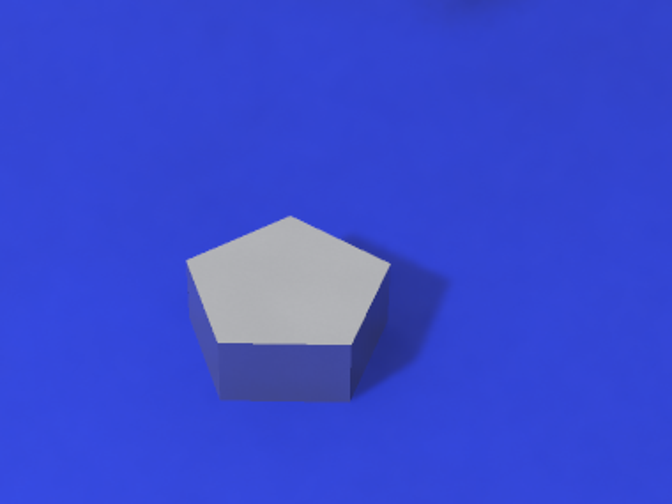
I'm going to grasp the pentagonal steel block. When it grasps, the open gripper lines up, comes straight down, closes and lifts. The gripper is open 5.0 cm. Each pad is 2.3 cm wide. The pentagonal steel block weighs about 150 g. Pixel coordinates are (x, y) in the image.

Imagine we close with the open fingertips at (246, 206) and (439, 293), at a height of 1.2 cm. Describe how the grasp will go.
It's held firmly, and lifts cleanly.
